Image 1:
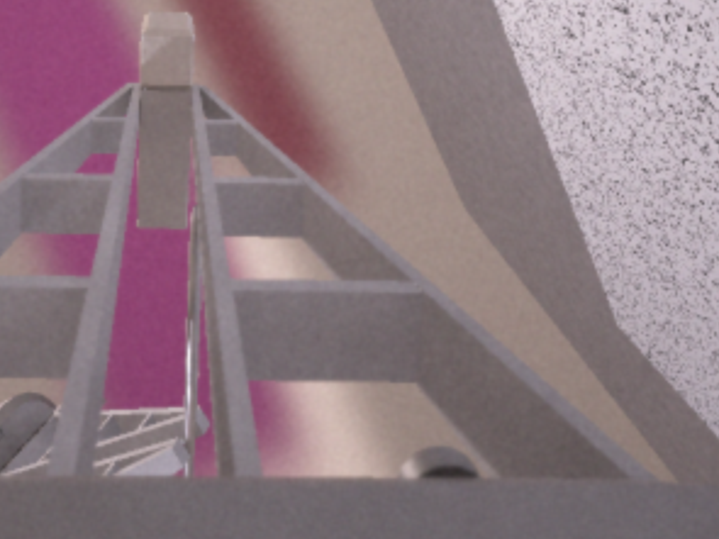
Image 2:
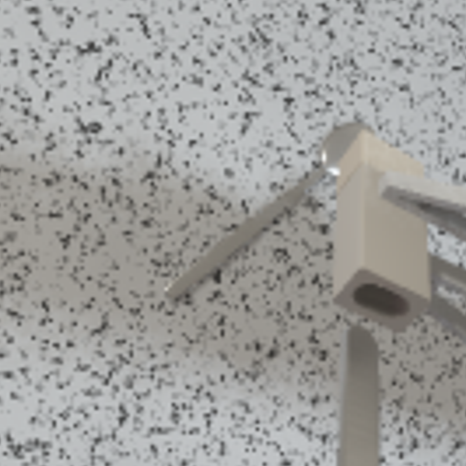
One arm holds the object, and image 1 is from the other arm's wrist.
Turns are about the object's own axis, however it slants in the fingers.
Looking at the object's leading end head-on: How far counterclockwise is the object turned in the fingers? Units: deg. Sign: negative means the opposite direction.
30.9

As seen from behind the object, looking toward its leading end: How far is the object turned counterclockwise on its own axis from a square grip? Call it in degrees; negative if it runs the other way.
-30.9
